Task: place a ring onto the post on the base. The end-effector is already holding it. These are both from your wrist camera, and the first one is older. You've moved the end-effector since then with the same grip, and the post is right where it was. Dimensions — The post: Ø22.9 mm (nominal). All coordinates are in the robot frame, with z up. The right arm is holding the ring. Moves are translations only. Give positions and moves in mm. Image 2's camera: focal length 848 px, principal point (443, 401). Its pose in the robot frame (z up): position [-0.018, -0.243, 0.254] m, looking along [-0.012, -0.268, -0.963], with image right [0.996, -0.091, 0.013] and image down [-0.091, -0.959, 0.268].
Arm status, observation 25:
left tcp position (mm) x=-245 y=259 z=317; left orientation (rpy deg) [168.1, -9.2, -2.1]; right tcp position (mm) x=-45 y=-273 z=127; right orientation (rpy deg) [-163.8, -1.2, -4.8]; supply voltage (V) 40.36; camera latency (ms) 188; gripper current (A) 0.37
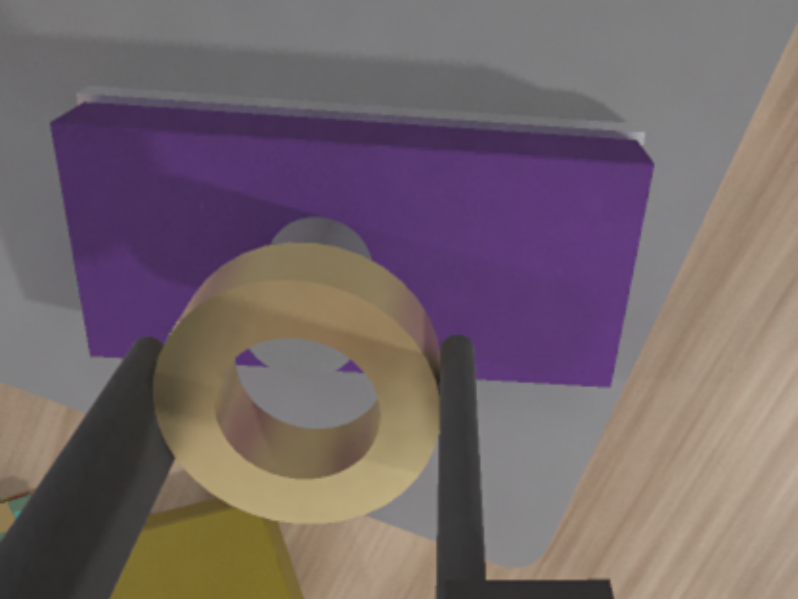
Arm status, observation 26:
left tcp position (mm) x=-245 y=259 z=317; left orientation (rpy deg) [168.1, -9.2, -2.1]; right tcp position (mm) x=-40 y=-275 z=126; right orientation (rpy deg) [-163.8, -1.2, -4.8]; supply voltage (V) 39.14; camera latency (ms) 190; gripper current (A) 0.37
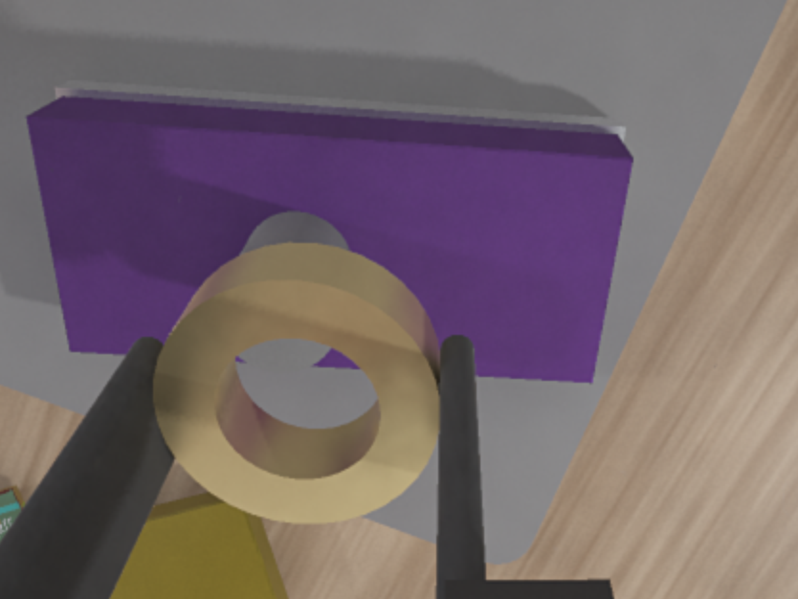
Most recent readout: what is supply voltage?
39.14 V

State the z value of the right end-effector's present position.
126

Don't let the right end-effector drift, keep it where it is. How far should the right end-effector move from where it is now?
x=0 y=0 z=0
